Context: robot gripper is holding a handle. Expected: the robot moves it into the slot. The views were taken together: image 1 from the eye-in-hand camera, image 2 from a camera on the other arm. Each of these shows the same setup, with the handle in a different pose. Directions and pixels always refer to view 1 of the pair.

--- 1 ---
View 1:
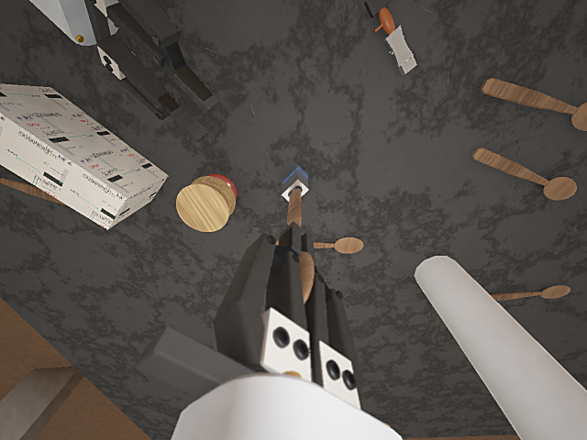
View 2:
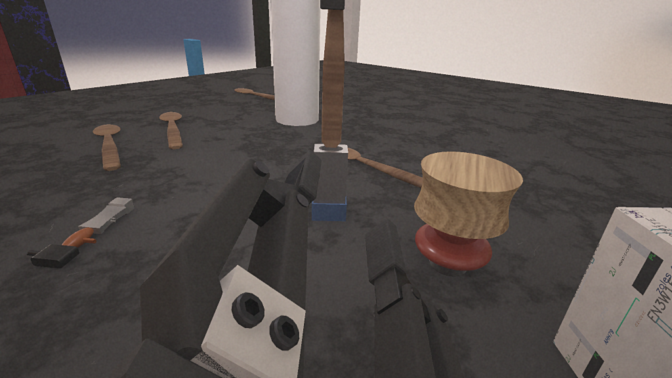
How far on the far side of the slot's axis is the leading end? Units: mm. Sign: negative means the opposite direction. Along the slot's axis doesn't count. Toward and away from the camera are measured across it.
0.0
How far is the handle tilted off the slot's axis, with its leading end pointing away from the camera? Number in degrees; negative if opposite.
0
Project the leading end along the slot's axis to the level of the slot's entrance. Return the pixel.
(295, 192)
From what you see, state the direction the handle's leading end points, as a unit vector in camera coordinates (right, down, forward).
[0.02, -0.48, 0.88]

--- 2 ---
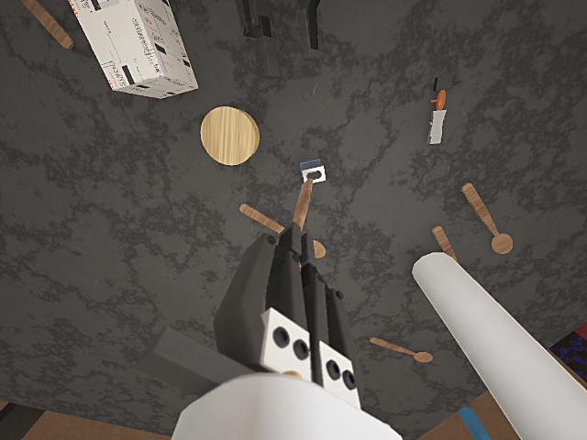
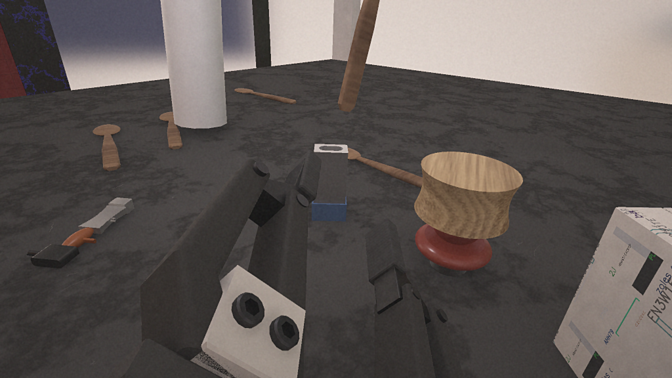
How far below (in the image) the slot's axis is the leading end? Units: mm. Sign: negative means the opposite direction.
+0.5
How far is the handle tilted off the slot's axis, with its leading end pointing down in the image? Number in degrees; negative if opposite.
-11
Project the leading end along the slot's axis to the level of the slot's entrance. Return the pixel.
(306, 175)
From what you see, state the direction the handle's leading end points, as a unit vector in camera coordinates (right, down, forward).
[0.16, -0.59, 0.79]

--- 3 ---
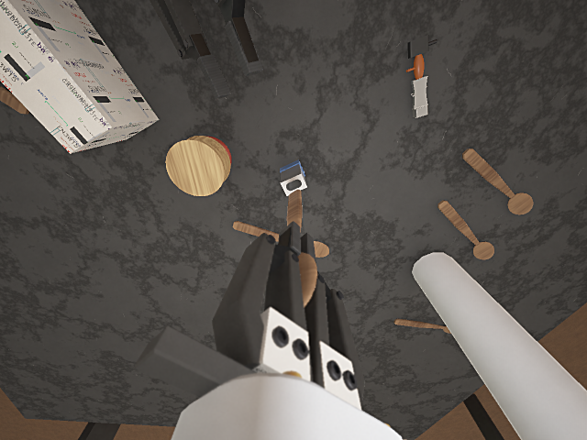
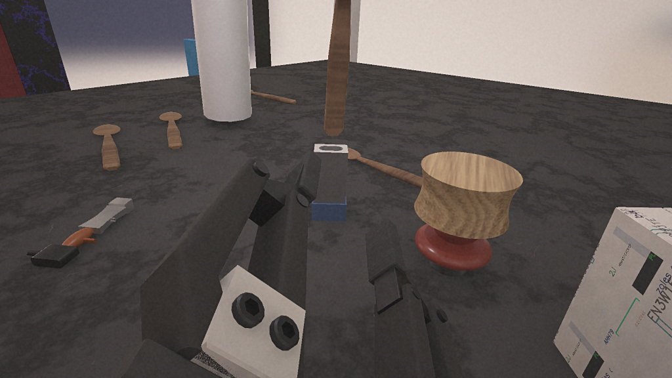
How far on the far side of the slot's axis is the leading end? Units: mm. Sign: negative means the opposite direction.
+5.1
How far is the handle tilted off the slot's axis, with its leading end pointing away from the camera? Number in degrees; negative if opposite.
+1
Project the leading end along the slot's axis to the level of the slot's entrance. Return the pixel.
(294, 189)
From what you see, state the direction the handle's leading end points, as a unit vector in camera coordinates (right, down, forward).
[0.02, -0.48, 0.88]
